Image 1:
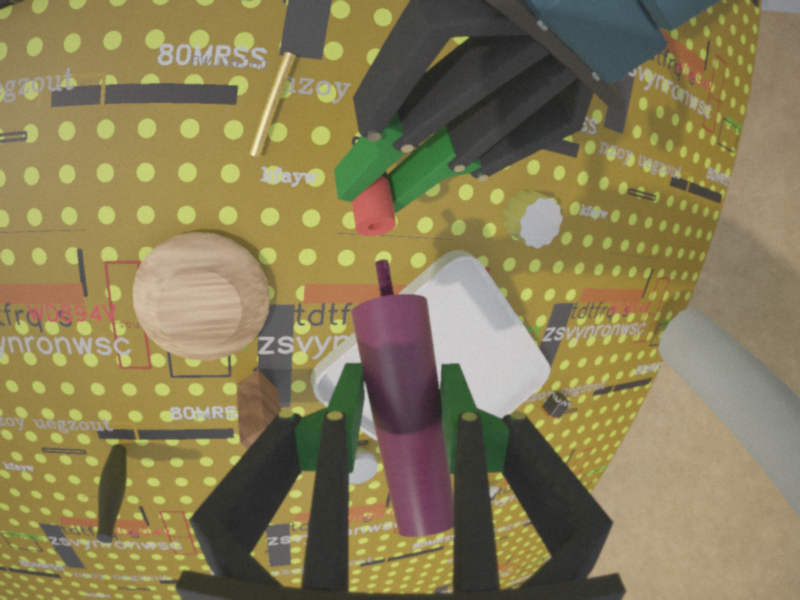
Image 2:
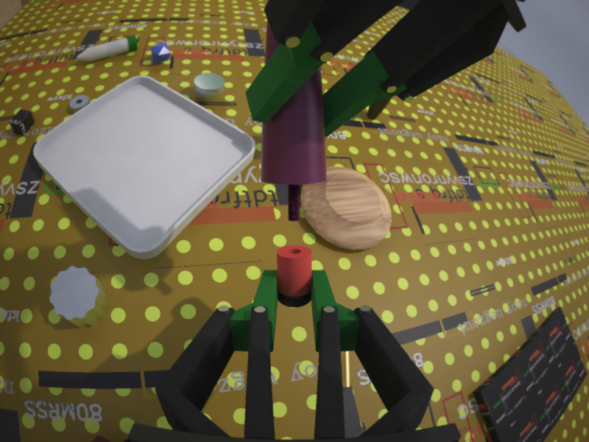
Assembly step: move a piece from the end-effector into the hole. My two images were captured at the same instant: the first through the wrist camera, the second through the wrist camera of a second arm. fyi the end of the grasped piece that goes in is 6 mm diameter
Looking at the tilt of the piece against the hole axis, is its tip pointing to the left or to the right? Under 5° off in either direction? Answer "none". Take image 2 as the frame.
none
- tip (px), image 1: (381, 261)
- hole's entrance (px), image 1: (375, 226)
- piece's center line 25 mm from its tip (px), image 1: (391, 318)
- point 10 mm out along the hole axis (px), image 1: (379, 247)
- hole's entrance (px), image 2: (294, 251)
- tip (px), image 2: (293, 219)
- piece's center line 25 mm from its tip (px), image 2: (293, 169)
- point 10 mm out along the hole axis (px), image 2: (294, 232)
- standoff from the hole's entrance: 17 mm
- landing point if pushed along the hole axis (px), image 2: (294, 251)
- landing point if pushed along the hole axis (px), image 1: (376, 226)
